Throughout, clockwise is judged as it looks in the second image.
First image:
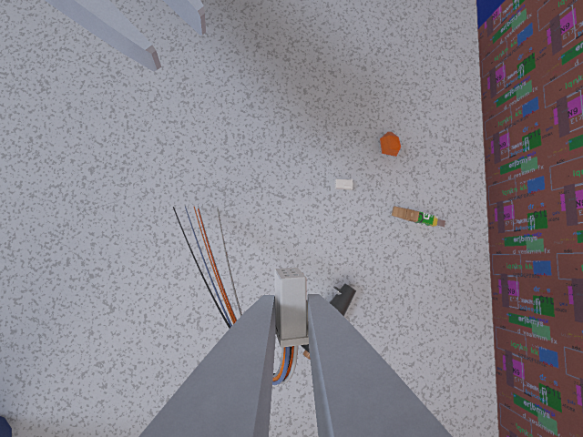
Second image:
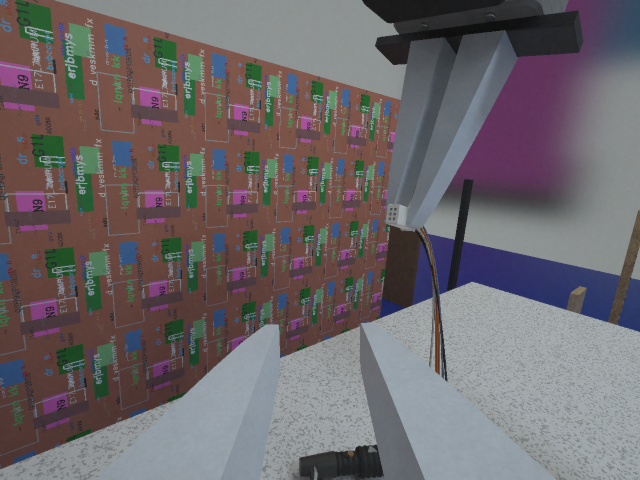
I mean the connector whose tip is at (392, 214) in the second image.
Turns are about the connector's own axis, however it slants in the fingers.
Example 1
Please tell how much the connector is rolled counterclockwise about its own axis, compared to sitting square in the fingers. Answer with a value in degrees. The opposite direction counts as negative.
12
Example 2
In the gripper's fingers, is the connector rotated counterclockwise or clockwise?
counterclockwise
